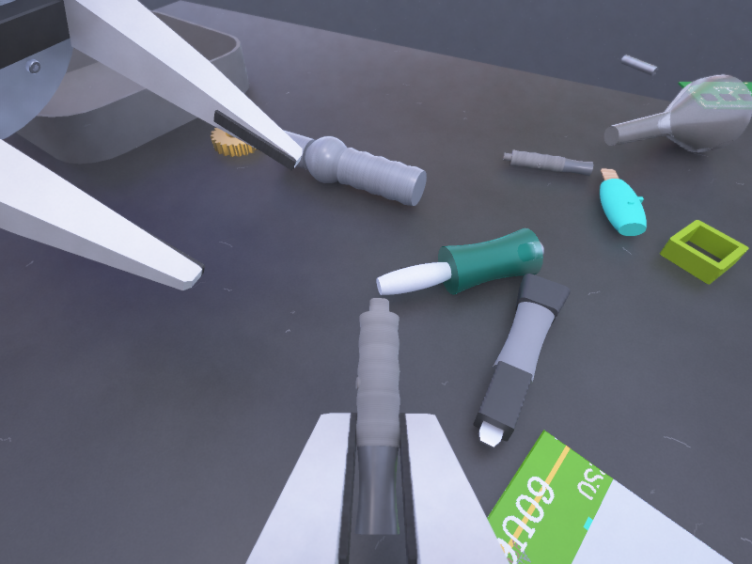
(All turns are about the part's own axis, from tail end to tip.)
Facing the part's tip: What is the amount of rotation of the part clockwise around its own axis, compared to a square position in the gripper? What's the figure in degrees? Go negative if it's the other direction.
-12
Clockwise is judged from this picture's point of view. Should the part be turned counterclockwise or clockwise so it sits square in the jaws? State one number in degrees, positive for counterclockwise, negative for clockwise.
+12
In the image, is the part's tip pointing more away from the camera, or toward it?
away
